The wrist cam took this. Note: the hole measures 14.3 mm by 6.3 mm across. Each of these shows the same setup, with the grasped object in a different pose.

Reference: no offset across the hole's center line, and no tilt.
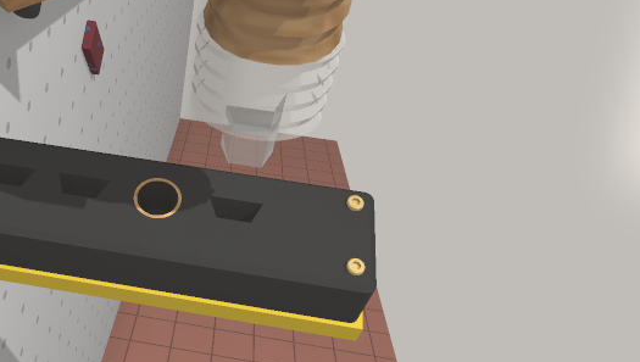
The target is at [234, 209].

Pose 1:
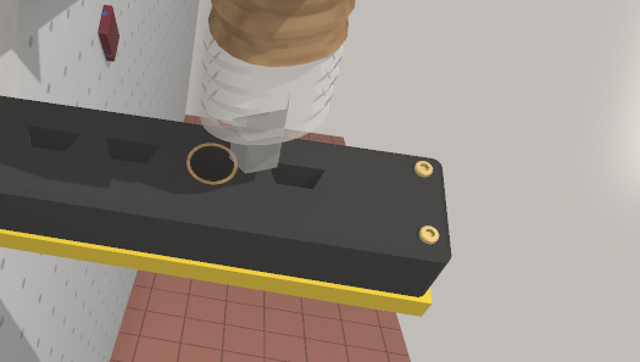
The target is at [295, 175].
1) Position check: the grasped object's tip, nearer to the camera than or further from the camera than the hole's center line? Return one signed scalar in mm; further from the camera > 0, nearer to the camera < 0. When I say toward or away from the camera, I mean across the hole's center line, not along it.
-5
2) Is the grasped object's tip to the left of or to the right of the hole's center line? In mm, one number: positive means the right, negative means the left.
-9

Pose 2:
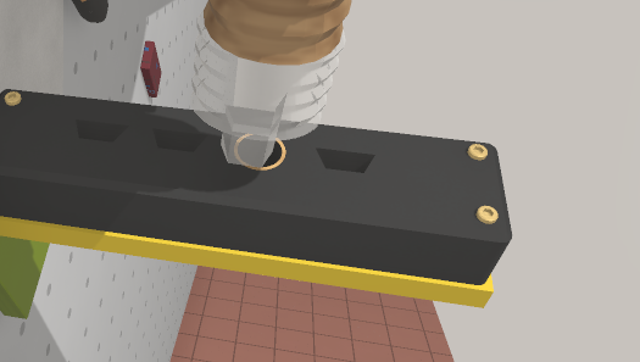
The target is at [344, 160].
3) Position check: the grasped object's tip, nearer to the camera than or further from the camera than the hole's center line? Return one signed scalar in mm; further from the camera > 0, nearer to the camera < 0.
-8
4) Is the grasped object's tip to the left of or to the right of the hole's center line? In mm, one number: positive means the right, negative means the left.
-23

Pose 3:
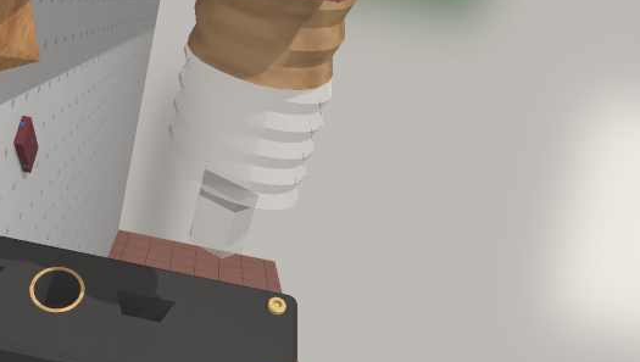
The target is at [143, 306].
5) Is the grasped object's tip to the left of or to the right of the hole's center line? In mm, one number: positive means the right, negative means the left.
11
